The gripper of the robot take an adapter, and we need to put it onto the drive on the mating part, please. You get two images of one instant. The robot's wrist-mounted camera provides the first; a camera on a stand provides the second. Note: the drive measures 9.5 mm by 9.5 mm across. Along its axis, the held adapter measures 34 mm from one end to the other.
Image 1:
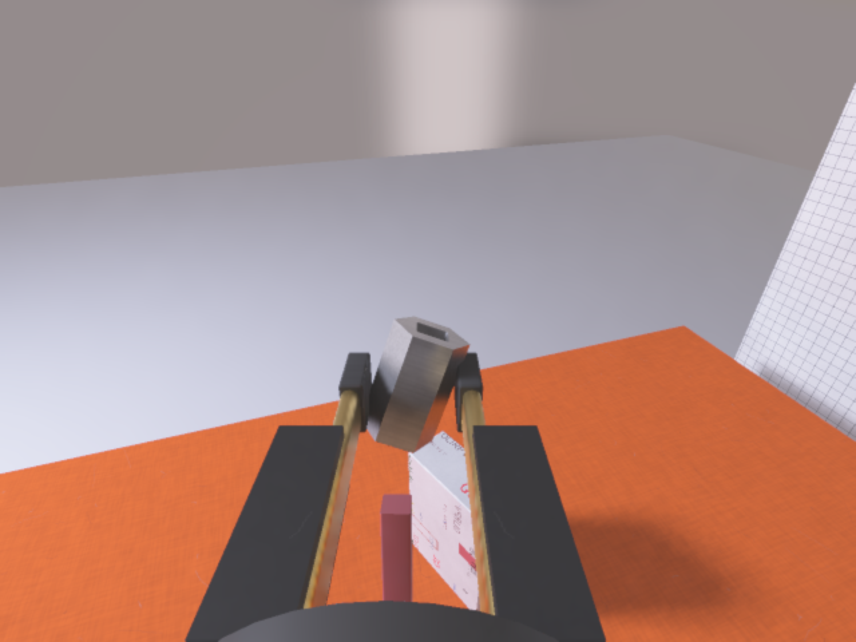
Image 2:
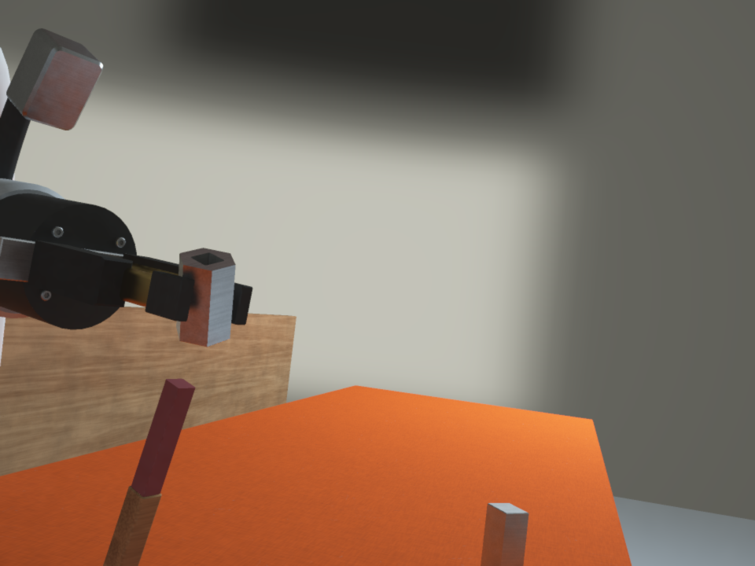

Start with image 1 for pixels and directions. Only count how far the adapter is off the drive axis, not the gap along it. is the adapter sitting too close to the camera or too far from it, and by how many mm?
too far from the camera, 3 mm

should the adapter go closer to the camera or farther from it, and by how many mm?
closer to the camera, 3 mm

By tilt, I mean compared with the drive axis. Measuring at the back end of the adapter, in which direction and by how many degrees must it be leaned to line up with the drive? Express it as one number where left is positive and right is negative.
+19°
